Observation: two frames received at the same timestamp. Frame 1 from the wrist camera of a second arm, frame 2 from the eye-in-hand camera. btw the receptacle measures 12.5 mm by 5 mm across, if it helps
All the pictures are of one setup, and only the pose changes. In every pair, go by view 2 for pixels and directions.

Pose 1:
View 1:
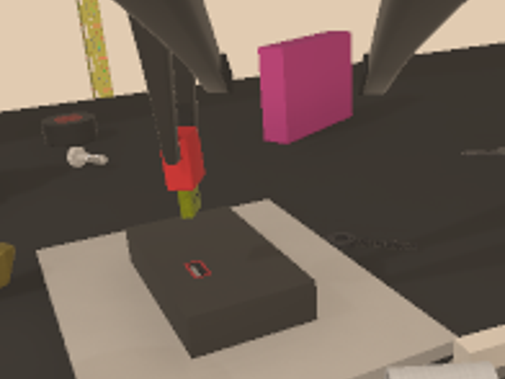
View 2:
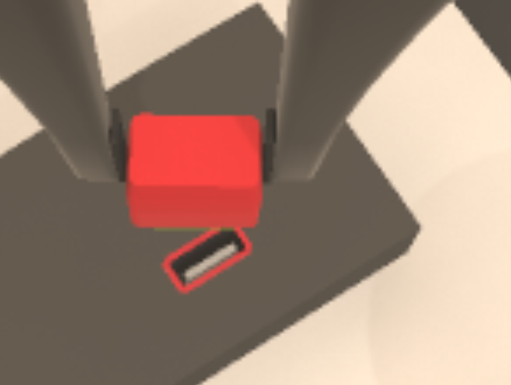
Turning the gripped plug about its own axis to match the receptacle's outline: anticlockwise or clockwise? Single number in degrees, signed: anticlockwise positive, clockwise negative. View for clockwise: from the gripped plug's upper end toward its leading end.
34
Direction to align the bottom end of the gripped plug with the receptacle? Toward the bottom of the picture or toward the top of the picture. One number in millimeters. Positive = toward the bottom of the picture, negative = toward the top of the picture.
0
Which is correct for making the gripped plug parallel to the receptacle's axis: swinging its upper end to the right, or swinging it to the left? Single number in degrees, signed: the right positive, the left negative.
-1
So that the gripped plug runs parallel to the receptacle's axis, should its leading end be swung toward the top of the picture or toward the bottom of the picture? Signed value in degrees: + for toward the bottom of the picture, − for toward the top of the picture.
2
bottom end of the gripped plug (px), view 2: [194, 215]

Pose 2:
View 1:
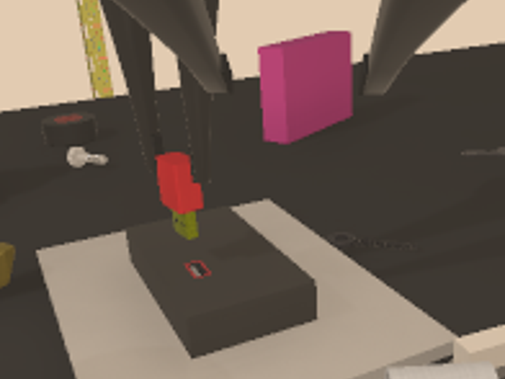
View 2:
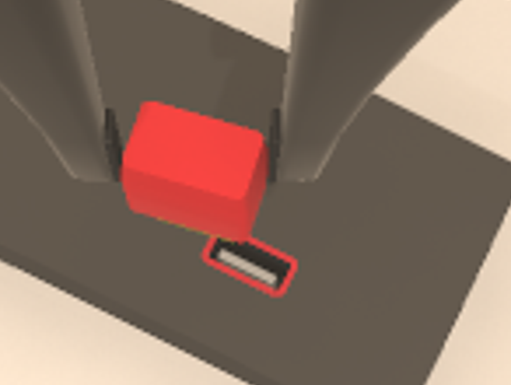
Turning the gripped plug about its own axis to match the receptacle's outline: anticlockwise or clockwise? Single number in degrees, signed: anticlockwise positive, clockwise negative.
-9
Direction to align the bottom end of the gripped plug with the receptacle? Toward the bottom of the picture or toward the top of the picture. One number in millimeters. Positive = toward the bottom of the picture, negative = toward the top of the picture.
3
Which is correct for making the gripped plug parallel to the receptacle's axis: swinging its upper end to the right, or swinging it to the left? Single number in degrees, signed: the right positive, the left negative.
0
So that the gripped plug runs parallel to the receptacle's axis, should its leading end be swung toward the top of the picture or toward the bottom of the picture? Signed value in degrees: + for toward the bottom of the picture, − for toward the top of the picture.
1
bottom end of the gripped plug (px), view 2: [199, 217]

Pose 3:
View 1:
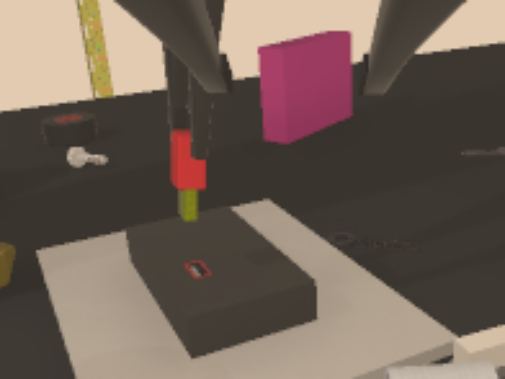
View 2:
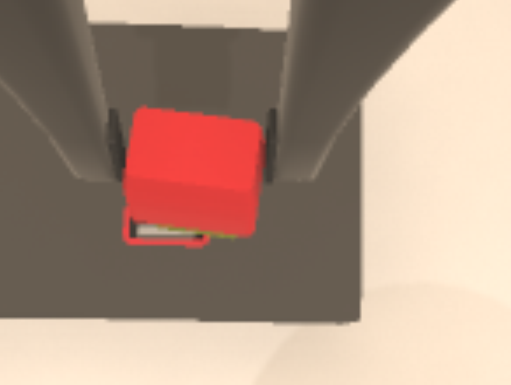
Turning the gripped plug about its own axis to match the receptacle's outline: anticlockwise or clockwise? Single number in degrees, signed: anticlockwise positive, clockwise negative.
8
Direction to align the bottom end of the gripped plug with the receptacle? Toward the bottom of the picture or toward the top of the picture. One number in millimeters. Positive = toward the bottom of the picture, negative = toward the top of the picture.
-2
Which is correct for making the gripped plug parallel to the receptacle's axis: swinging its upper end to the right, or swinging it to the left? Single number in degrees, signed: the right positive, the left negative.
6
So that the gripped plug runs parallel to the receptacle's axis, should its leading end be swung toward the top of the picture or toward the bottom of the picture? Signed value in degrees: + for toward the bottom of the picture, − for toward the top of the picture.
-9
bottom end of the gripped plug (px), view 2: [197, 219]

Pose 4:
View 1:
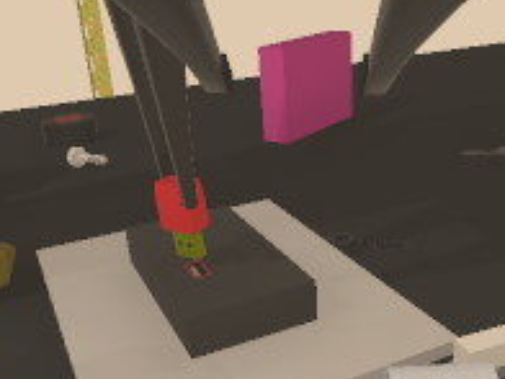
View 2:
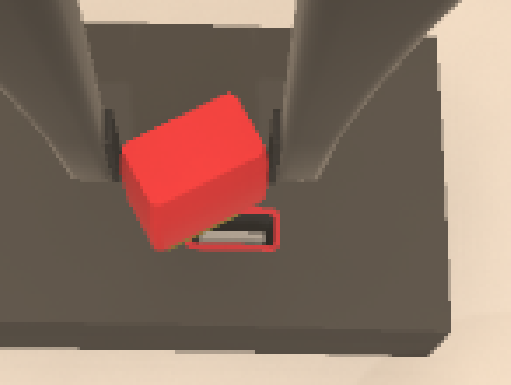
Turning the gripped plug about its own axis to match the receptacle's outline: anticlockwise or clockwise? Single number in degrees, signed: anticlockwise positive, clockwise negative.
-28
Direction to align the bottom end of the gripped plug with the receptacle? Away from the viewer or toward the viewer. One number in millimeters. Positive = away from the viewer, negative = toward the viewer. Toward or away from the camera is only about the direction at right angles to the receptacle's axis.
1
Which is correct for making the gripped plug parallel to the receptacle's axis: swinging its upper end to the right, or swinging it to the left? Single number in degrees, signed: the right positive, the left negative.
3
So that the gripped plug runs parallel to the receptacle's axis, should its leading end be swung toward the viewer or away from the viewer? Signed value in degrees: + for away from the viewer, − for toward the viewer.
-4
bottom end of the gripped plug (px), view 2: [198, 219]
